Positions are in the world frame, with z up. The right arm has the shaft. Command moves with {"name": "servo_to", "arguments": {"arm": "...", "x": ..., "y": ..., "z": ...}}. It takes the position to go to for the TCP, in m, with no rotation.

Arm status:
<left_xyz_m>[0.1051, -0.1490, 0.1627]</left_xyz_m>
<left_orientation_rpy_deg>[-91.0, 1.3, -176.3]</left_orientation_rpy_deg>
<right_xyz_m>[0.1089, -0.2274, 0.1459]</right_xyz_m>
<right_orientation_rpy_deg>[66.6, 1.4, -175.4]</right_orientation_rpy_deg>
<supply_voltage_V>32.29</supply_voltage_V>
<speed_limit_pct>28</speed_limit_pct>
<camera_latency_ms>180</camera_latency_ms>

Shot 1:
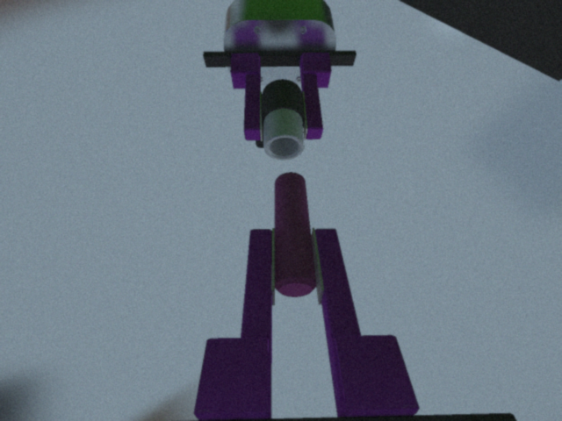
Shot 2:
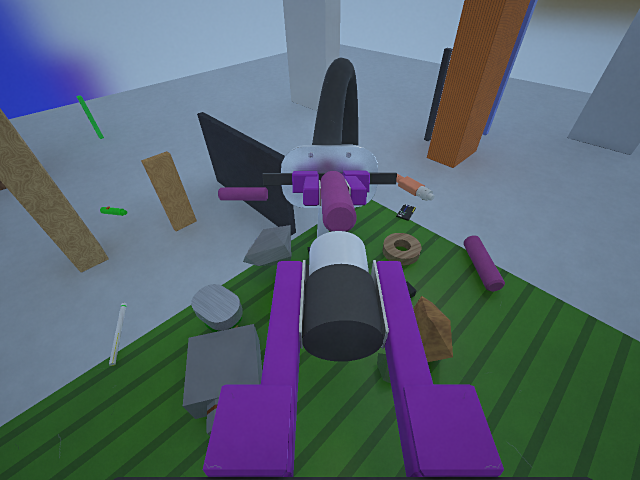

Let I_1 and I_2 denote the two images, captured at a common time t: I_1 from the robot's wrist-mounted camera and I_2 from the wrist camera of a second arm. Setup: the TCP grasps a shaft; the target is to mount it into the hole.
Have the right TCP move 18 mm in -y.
{"name": "servo_to", "arguments": {"arm": "right", "x": 0.1089, "y": -0.2454, "z": 0.1459}}
